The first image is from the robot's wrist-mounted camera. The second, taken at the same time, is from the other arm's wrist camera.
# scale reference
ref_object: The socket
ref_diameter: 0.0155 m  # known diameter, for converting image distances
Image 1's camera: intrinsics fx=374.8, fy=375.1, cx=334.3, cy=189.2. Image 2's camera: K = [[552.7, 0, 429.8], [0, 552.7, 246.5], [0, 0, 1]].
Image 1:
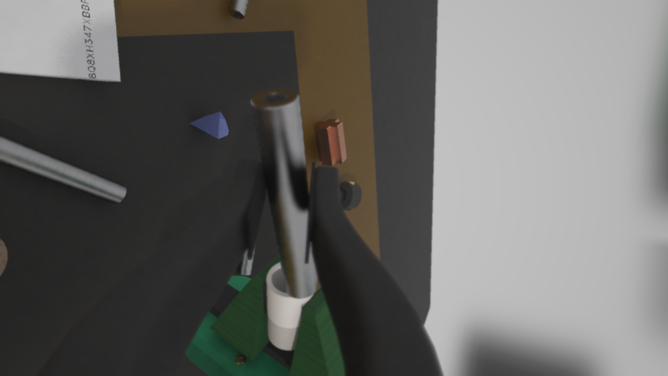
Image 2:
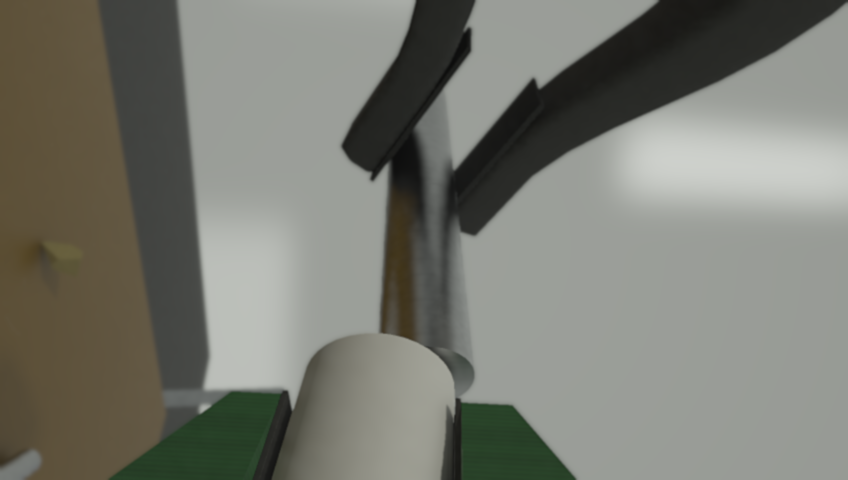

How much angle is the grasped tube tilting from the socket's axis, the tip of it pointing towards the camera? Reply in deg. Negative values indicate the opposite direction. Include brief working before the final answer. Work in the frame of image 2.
Tip at (425, 378)
50 mm back along its center line: (420, 162)
If it were straight, that would be at (438, 186)
The difference has a component of 22.9 px nearer to the camera
At about 4.5 px/mm, that's 22.9 / 4.5 = 5.1 mm
Its tail end leans asin(5.1 / 50) = 6° that way, so its tip points further from the camera
=> -6
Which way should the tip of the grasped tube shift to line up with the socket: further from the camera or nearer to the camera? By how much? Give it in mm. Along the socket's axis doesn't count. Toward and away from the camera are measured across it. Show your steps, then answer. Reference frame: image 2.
Image 2: tip at (425, 378), socket at (379, 387)
Image 1: tip at (301, 284), socket at (291, 277)
Let g be the gap along the axis, d the offset away from image 2's camera, and s the offset to the right in image 2
s ≈ 5.7 mm
In image 2 it looks 2.0 mm out along the axis: 0.77 g - 0.64 d + 0.03 s = 2.0
In image 1 it looks -2.6 mm out along the axis: 0.67 g + 0.63 d - 0.4 s = -2.6
Solving: g = 1.0 mm, d = -1.6 mm
=> 1.6 mm further
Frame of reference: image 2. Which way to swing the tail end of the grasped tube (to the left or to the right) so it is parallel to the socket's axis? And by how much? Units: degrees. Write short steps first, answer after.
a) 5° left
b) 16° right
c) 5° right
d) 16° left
Tip at (425, 378)
50 mm back along its center line: (420, 162)
If it were straight, that would be at (438, 186)
The difference has a component of 21.3 px to the left
At about 5.05 px/mm, that's 21.3 / 5.05 = 4.2 mm
Its tail end leans asin(4.2 / 50) = 5° that way, so its tip points to the right
=> c
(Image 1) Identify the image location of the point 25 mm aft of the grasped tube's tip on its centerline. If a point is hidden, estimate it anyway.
(294, 238)
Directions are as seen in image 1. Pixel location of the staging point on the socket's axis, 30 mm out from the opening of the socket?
(293, 218)
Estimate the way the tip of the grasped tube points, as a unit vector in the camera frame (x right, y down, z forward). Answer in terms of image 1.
[0.04, 0.79, 0.61]
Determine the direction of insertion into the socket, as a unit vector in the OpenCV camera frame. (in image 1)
[-0.09, 0.82, 0.56]
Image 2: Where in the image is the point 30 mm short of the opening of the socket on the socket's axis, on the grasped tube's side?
(400, 250)
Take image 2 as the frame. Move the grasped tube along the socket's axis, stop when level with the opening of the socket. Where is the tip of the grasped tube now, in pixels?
(424, 384)
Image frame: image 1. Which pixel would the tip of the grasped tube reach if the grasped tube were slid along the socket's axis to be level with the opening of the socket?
(301, 286)
